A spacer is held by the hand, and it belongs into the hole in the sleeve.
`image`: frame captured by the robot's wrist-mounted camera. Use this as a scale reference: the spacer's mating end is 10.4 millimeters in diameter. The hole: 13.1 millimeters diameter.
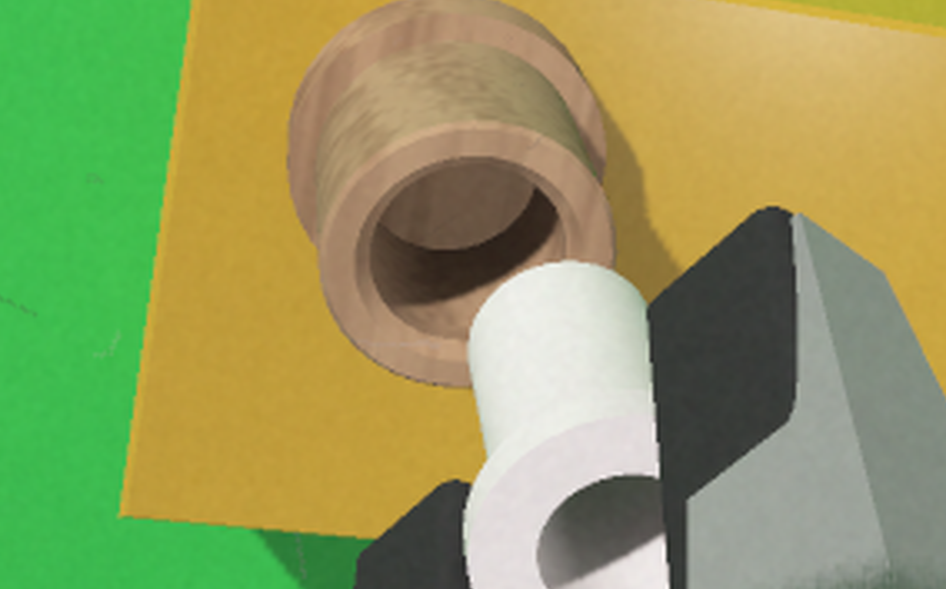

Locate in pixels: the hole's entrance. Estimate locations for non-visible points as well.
(470, 261)
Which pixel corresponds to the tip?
(561, 345)
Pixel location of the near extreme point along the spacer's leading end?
(541, 265)
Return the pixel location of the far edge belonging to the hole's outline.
(492, 344)
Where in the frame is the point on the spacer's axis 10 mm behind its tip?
(593, 450)
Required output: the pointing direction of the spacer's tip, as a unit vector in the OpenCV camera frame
[-0.13, -0.38, 0.92]
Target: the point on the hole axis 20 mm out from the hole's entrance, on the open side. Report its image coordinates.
(508, 435)
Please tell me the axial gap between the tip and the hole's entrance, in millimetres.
17
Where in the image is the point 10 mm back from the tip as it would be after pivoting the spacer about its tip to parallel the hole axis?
(593, 450)
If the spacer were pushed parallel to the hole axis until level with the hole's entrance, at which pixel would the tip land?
(520, 209)
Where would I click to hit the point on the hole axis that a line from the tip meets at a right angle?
(502, 405)
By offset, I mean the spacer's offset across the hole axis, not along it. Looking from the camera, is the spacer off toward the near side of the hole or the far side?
Near side
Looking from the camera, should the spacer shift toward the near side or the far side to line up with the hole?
Far side
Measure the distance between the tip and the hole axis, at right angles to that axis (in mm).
5
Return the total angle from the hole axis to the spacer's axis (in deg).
0
